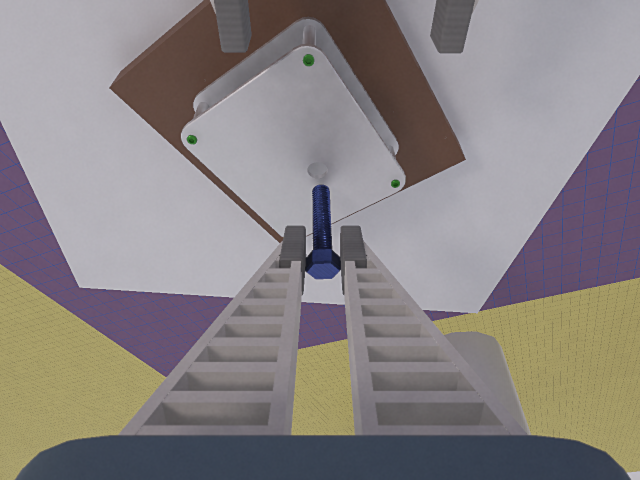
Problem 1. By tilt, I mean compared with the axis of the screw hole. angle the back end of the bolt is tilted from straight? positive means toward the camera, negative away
-7°
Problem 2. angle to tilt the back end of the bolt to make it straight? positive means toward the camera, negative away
+7°
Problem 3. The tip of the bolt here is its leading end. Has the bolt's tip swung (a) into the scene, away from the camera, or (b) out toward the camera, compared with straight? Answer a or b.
b
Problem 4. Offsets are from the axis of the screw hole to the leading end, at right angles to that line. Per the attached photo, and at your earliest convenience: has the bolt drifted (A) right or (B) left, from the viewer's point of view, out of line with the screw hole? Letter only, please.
A
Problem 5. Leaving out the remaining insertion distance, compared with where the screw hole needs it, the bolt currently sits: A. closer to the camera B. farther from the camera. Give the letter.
B
